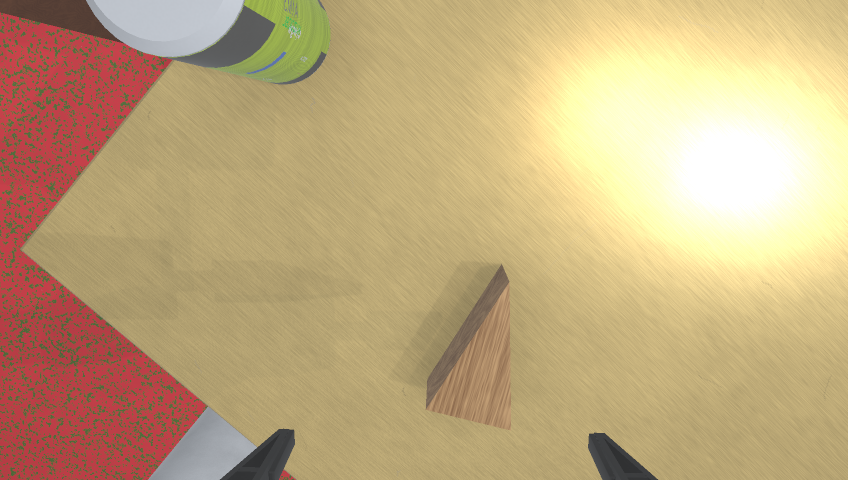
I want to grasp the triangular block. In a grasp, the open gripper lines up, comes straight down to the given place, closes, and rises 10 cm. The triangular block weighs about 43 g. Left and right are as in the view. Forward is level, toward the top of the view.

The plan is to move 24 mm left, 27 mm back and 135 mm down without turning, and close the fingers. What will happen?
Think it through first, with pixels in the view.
Open fingertips: (316, 346) and (481, 348)
Their height above the table: 10 mm
Way in: a finger hits the triangular block at (487, 363).
Answer: A finger hits the triangular block on the way in.

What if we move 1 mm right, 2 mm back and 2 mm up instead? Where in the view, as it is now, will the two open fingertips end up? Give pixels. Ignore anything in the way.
(295, 446) and (592, 450)

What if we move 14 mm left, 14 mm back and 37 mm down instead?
(286, 414) and (525, 417)
